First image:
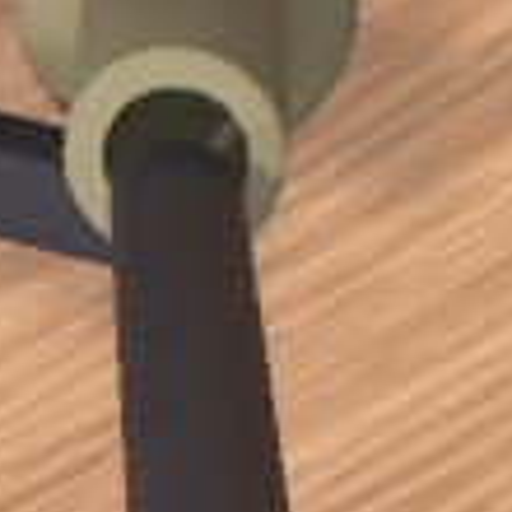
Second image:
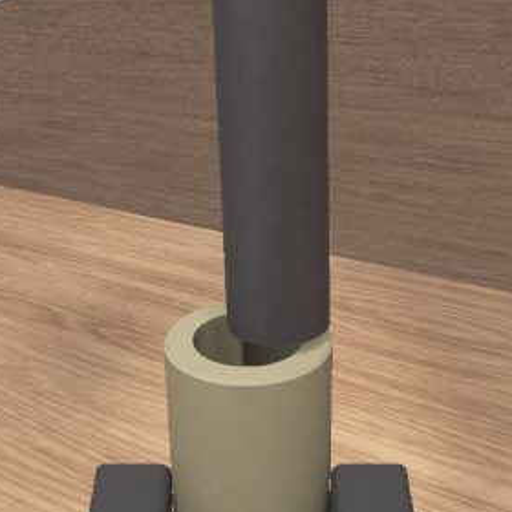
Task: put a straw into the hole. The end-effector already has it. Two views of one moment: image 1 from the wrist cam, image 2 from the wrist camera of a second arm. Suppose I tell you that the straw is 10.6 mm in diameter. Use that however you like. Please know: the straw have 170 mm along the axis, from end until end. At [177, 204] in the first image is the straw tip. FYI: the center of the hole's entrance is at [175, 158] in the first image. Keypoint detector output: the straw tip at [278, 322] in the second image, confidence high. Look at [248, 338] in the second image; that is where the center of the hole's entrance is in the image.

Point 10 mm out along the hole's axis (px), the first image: [172, 208]
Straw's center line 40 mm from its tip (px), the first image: [199, 429]
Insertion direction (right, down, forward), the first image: [-0.03, -0.57, 0.82]
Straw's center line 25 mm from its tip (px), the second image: [271, 83]
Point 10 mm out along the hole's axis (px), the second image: [246, 250]
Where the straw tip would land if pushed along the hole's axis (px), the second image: [278, 334]
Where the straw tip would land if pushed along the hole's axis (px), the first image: [177, 198]
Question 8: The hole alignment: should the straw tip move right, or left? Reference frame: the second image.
Left
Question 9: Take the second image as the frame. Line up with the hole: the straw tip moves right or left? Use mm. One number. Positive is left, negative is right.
3.2
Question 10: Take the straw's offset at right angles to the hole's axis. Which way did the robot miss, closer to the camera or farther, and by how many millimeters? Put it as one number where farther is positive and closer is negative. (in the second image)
+0.8 mm
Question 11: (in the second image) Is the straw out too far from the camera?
Yes
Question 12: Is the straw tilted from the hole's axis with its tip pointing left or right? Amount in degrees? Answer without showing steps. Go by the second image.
Right, 1 degree
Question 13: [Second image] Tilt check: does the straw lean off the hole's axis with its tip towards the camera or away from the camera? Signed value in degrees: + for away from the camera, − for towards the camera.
-3
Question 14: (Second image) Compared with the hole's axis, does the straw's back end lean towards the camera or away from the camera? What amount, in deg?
Away, 3 degrees
